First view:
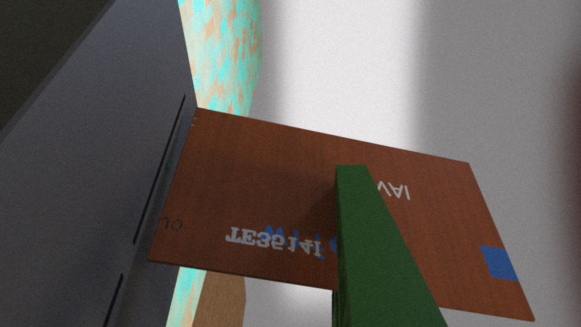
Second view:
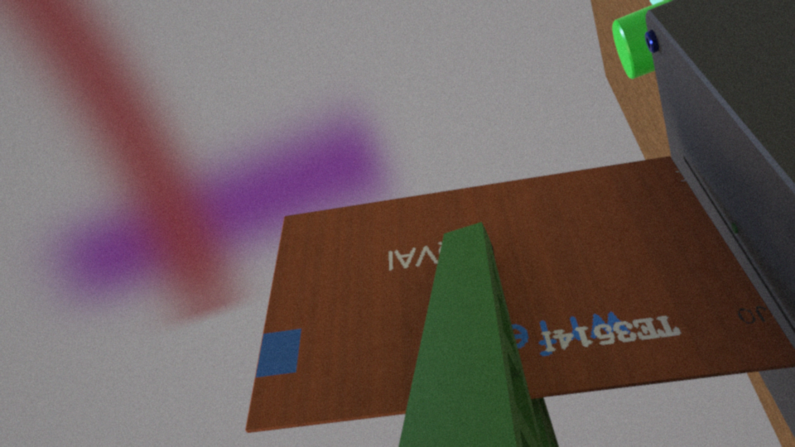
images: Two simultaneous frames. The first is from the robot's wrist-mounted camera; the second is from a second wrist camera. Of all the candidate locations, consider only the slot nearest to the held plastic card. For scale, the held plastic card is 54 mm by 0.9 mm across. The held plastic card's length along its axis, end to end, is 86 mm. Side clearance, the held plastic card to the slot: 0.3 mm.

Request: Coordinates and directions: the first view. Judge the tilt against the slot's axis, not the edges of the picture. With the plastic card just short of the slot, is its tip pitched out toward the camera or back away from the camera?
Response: Out toward the camera
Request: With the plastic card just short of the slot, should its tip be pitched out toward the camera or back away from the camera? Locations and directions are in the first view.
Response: Back away from the camera
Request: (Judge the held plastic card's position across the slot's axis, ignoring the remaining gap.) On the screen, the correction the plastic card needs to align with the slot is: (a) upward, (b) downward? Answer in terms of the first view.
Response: (a) upward
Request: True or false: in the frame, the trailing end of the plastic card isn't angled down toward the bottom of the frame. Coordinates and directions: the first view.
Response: False
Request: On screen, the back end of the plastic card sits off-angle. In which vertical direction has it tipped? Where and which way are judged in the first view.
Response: Down
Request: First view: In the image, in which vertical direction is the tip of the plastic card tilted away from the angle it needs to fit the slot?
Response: Up
